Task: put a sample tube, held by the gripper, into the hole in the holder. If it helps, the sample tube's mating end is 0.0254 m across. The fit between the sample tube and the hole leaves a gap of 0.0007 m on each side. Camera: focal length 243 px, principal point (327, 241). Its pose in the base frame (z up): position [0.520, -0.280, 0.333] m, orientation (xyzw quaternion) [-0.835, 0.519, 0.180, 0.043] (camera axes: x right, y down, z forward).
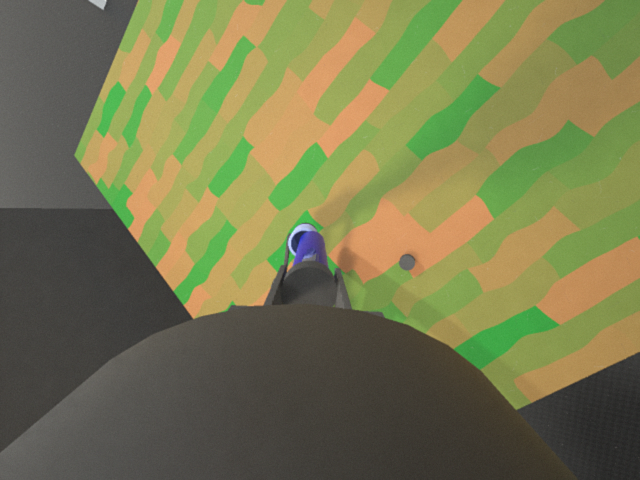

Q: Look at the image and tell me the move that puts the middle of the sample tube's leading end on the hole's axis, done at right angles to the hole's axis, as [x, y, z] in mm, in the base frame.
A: [-3.8, 6.5, 3.3]

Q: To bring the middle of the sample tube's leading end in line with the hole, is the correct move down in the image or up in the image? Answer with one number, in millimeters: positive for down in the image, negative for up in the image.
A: 1

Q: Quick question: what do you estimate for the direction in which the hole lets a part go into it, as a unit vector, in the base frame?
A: [-0.14, 0.38, -0.91]
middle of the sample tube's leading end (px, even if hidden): (312, 242)

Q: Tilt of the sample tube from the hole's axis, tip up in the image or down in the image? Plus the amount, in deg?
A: up, 4 deg

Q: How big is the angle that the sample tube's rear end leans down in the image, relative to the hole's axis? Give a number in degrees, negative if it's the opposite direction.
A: 4
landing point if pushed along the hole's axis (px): (312, 242)

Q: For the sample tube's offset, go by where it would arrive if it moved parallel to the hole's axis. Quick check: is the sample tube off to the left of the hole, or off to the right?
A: It's off to the right.

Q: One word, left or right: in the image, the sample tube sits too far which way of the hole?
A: right
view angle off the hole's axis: 10 deg
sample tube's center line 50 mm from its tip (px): (311, 257)
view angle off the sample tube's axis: 13 deg

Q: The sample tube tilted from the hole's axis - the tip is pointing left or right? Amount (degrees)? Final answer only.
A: right, 1 deg
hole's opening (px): (304, 243)

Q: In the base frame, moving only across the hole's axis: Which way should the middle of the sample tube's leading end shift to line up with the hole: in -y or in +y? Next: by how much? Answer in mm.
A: +y, 7 mm
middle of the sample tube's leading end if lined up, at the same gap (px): (303, 243)
